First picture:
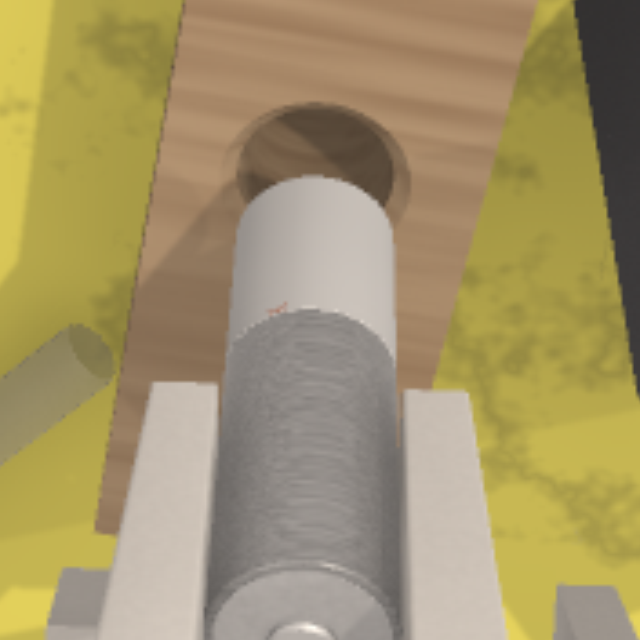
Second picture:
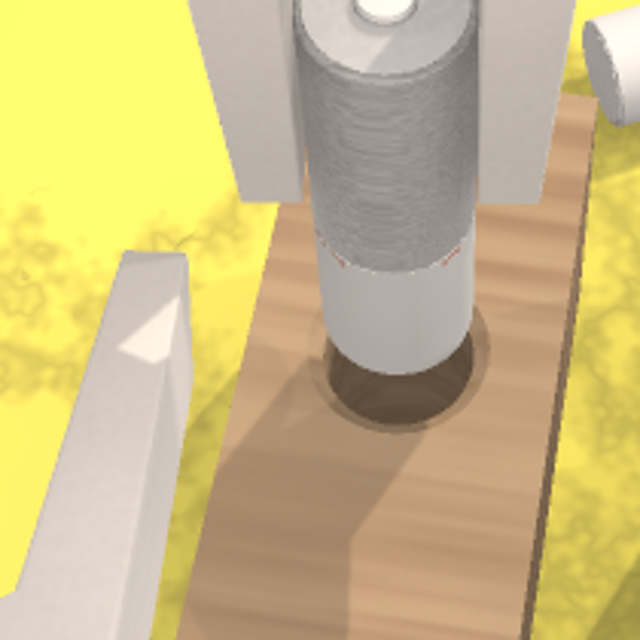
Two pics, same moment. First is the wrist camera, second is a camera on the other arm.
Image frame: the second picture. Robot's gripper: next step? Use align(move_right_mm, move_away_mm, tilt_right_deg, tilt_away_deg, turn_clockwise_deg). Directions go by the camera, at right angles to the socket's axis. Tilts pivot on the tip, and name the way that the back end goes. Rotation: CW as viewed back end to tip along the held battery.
align(-0.2, 0.2, 0, 0, 0)
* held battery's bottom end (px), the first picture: (314, 240)
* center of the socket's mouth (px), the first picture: (315, 184)
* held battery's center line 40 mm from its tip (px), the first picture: (305, 542)
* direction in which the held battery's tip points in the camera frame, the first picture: [0.03, -0.53, 0.85]
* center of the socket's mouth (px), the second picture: (398, 348)
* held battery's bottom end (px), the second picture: (397, 307)
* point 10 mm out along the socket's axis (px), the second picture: (395, 301)
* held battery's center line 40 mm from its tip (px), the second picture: (388, 75)
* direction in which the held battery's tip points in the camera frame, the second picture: [0.02, 0.57, 0.82]
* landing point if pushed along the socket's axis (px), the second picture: (400, 350)
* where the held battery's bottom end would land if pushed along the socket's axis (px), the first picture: (317, 186)

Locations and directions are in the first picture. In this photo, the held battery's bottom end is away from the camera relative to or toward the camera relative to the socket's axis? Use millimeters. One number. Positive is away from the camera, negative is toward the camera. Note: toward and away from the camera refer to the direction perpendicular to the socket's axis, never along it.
0
